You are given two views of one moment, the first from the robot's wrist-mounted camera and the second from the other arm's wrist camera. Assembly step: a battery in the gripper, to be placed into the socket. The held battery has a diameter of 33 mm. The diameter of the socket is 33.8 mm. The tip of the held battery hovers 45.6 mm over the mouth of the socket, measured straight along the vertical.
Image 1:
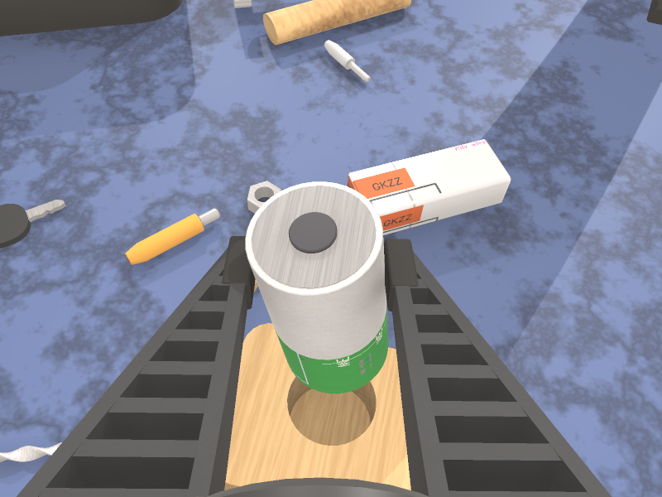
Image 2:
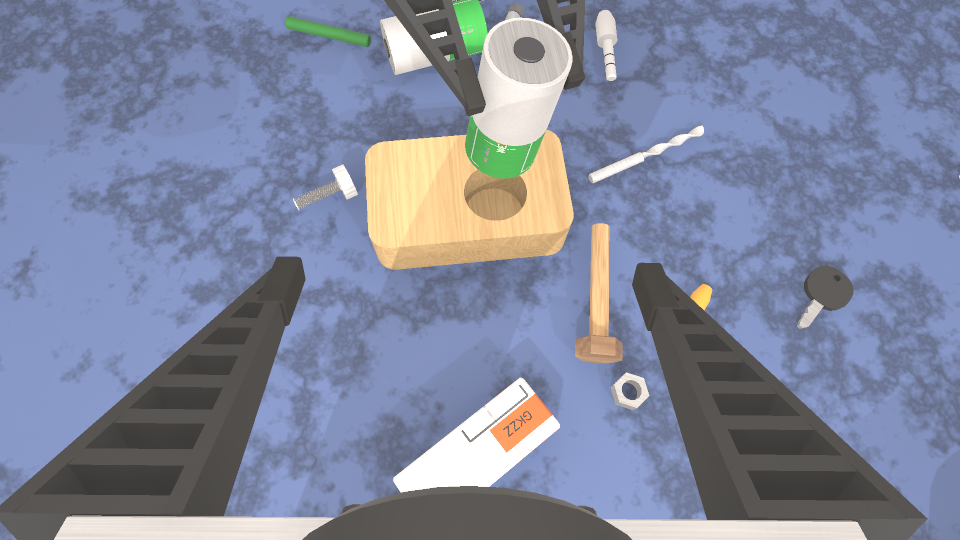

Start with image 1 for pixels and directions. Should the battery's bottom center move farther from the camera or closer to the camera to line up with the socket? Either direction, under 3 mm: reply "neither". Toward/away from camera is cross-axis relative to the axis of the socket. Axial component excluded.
neither
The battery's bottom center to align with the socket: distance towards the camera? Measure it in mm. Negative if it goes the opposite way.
1.9
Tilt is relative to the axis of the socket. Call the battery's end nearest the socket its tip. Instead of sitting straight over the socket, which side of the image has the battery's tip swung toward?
Right
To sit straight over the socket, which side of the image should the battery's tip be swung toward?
Left
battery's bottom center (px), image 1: [336, 344]
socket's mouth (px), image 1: [331, 400]
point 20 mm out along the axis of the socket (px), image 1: [333, 380]
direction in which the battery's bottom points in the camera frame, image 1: [0.10, 0.56, 0.82]
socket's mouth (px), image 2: [495, 192]
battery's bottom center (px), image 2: [500, 148]
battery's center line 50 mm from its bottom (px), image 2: [522, 72]
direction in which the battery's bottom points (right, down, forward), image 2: [-0.14, 0.39, 0.91]
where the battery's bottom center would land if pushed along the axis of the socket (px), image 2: [496, 195]
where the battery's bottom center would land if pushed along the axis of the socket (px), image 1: [332, 396]
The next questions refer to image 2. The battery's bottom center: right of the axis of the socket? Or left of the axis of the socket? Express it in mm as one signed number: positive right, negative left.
0.6
